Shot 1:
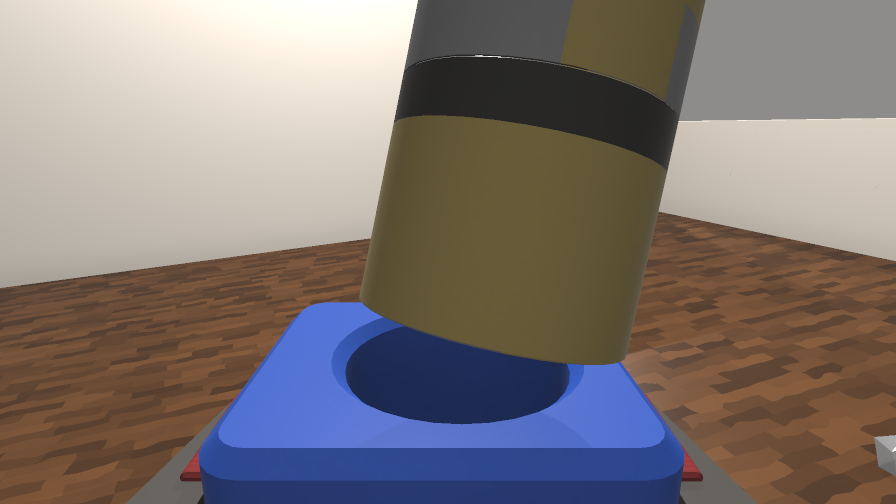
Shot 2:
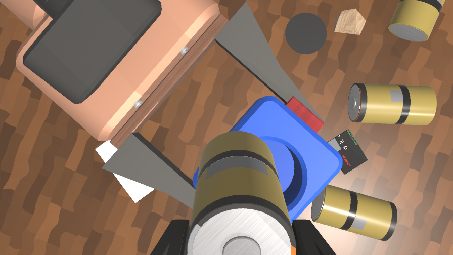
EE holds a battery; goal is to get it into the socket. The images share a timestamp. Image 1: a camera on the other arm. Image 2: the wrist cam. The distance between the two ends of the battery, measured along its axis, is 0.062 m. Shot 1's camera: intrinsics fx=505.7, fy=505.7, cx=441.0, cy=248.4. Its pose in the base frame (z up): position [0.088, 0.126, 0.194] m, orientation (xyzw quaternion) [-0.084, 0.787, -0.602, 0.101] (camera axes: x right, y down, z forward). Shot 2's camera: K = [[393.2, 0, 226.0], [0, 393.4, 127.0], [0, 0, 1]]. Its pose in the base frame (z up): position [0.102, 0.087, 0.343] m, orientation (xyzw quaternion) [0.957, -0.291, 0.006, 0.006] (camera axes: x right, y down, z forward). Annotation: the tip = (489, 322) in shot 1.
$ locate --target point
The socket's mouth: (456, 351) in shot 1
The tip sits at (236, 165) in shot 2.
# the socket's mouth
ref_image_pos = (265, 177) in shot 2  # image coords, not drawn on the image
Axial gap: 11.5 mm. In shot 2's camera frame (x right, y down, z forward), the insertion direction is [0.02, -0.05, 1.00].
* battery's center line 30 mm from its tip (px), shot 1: (538, 85)
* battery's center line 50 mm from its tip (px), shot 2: (240, 230)
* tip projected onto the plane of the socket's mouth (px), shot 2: (236, 161)
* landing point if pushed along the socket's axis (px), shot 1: (486, 404)
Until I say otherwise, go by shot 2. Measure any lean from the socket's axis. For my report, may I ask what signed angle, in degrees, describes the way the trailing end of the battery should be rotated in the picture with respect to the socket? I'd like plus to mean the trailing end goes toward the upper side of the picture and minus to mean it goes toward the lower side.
+17°
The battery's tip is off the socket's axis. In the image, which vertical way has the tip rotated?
Up
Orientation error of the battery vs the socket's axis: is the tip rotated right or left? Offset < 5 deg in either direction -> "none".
none
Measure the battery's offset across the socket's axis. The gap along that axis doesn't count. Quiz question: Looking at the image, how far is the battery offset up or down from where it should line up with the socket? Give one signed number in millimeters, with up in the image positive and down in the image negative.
+7.6 mm
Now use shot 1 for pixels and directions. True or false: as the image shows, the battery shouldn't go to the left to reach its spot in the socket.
False
